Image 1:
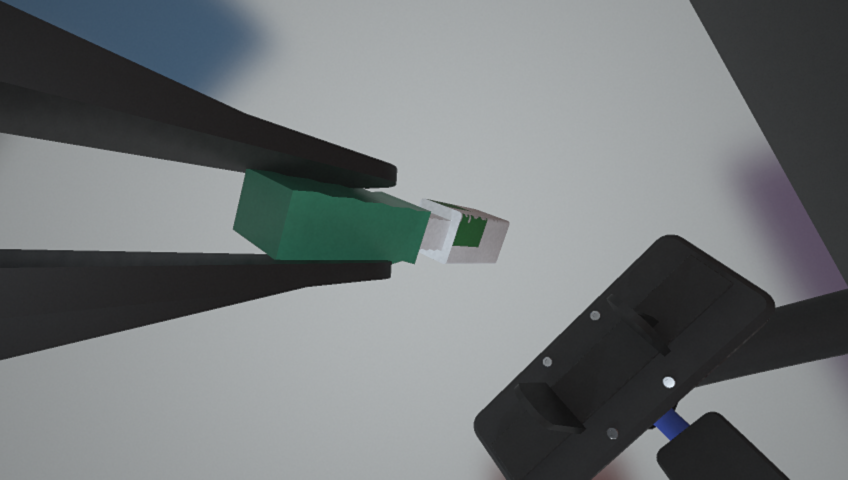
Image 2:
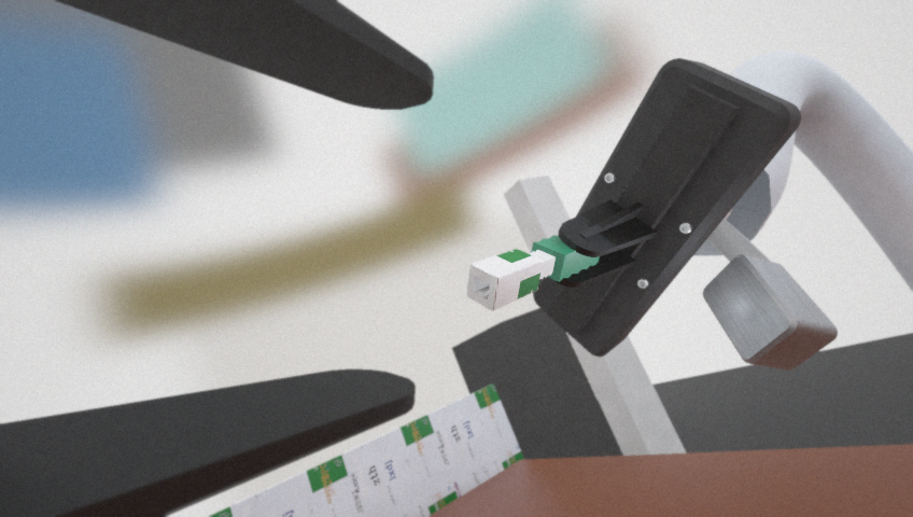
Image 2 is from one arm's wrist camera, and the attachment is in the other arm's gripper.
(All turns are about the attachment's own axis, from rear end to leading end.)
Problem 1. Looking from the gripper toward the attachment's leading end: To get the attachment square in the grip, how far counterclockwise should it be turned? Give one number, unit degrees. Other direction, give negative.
17
